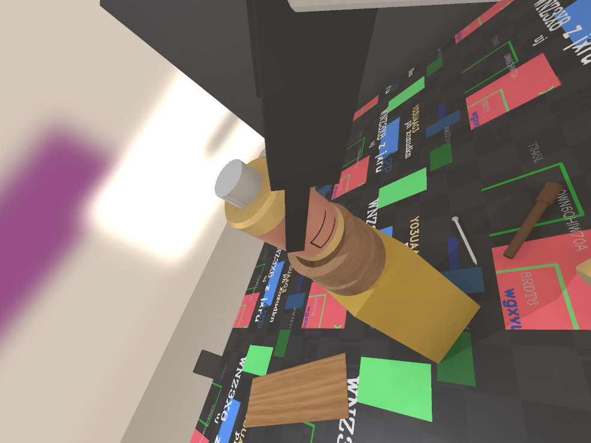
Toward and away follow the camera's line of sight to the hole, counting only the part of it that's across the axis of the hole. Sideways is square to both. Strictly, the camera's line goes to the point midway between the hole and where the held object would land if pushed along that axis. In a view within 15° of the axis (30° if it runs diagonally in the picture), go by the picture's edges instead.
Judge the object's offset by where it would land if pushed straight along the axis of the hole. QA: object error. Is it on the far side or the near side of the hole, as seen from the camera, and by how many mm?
Near side, 2.0 mm
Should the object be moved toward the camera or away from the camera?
away from the camera
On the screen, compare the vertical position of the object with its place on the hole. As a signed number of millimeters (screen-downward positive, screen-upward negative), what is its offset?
-3.2 mm
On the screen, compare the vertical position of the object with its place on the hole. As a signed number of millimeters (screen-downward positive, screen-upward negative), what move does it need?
+3.2 mm
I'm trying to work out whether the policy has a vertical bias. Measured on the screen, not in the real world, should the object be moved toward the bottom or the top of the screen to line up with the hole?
Bottom
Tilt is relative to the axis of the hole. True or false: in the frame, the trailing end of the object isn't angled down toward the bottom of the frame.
False
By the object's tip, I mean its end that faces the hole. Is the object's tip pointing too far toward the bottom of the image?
No
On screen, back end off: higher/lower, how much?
Lower, 3°
